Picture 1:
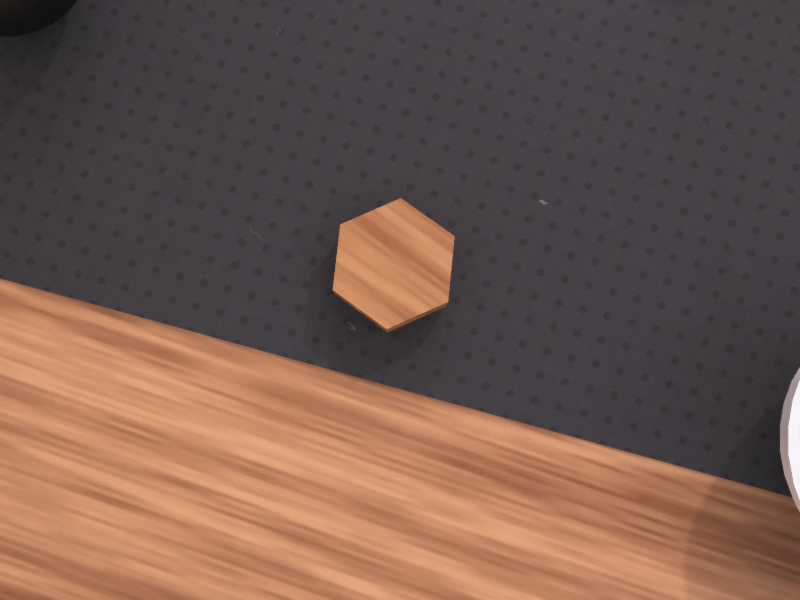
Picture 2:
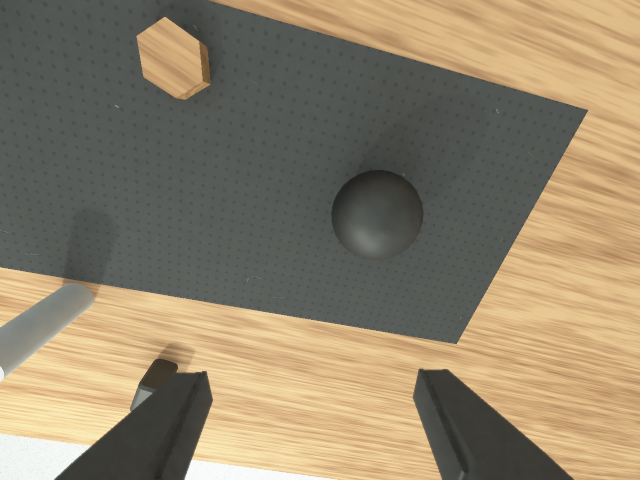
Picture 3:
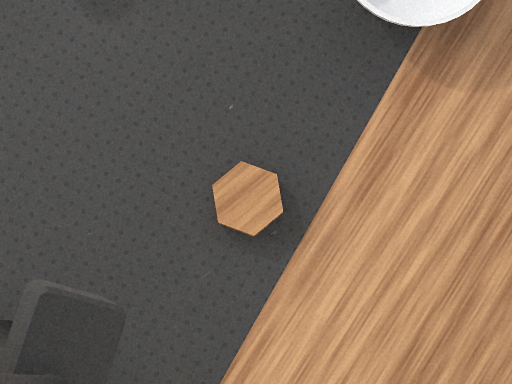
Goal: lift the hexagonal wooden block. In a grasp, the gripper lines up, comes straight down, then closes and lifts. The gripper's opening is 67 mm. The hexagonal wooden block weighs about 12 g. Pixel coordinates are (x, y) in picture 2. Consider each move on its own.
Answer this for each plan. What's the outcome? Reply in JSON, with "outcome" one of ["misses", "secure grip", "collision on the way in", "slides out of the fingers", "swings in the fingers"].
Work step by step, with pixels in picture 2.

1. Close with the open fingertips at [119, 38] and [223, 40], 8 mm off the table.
Way in: clear.
The fingers overlap it by 7 mm from their tips.
Width at the pads: 38 mm
Once gripped, the pads press on it head-on.
Weight: about 12 g
Center of mass: [176, 61], 12 mm horizontally from the middle of where it's gripped
The pads can hold that.
Answer: {"outcome": "secure grip"}

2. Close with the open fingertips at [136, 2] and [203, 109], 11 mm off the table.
Way in: clear.
The fingers overlap it by 4 mm from their tips.
Width at the pads: 38 mm
Once gripped, the pads press on it head-on.
Weight: about 12 g
Center of mass: [176, 61], 0 mm horizontally from the middle of where it's gripped
The pads can hold that.
Answer: {"outcome": "secure grip"}

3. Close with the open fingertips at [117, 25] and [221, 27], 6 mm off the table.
Way in: clear.
The fingers overlap it by 9 mm from their tips.
They meet a corner or a slope.
That's too steep for friction to hold.
Answer: {"outcome": "slides out of the fingers"}

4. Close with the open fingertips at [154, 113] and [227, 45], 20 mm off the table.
Way in: clear.
Between the pads: nothing. They close 5 mm short of it.
Answer: {"outcome": "misses"}

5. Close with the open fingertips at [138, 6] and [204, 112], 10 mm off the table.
Way in: clear.
The fingers overlap it by 5 mm from their tips.
Width at the pads: 38 mm
Once gripped, the pads press on it head-on.
Weight: about 12 g
Center of mass: [176, 61], 1 mm horizontally from the middle of where it's gripped
The pads can hold that.
Answer: {"outcome": "secure grip"}
